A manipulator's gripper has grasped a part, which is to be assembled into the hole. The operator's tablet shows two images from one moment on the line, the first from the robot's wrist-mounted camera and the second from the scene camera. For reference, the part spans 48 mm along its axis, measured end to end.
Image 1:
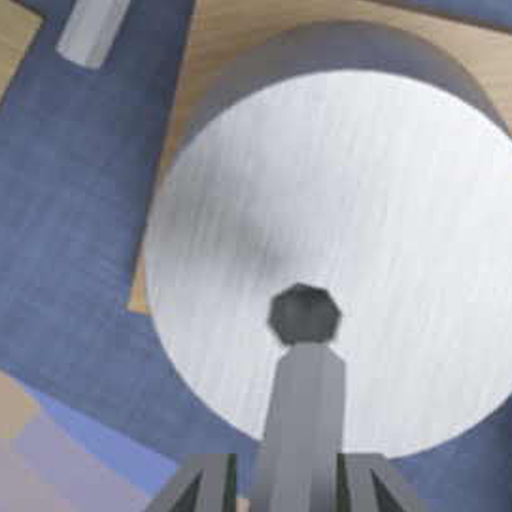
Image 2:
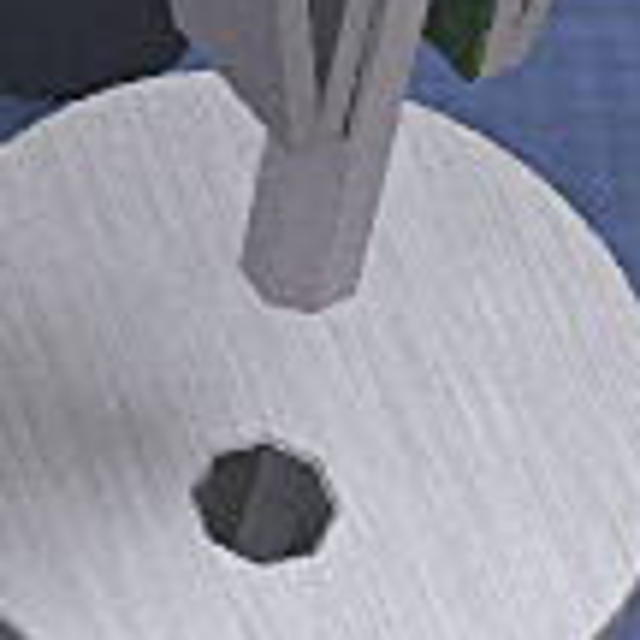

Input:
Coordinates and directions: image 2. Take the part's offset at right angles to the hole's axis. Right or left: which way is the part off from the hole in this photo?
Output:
It's off to the left.
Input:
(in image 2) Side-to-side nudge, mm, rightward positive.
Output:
3.1 mm
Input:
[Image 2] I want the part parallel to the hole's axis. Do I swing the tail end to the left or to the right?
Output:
Right
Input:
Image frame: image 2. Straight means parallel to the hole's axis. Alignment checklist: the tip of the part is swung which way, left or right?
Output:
right
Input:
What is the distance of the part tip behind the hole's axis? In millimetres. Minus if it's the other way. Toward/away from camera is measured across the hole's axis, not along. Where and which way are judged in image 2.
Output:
4.7
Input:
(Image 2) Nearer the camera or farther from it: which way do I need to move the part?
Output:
Nearer the camera.
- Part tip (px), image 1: (311, 375)
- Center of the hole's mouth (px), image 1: (303, 319)
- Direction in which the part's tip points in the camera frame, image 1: [0.09, -0.17, 0.98]
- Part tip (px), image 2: (302, 260)
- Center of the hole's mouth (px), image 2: (264, 499)
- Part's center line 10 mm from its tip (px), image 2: (317, 190)
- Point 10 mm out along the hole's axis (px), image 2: (285, 437)
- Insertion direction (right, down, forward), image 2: [-0.17, 0.52, 0.83]
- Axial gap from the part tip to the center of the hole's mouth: 27.7 mm
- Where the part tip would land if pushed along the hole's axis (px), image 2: (244, 443)
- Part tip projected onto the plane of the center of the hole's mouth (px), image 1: (313, 288)
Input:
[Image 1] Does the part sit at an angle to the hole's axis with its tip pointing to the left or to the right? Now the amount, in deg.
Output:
Right, 3°
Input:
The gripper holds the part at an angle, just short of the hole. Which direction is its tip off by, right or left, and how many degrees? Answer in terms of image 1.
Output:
Right, 3 degrees
